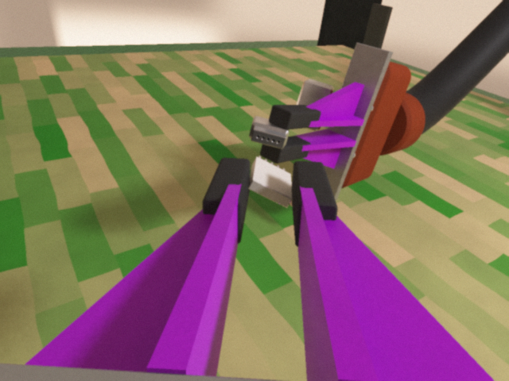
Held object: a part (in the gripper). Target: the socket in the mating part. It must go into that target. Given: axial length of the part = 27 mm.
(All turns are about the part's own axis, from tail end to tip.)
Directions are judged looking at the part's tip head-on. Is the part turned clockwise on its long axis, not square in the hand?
No

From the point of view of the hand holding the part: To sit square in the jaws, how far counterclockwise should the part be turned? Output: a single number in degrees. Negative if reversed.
+25.9

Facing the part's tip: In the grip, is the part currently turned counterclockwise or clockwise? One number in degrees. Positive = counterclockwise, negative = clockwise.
+25.9

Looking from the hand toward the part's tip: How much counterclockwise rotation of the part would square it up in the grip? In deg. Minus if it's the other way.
+25.9

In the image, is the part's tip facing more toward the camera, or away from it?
Away
